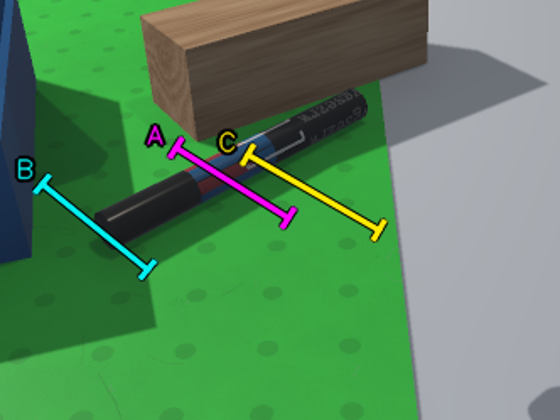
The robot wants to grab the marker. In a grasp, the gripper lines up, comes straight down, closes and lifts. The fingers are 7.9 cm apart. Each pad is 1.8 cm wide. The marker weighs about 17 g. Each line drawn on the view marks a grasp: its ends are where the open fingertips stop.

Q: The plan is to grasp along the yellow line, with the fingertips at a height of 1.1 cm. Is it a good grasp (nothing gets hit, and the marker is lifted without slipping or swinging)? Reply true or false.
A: false
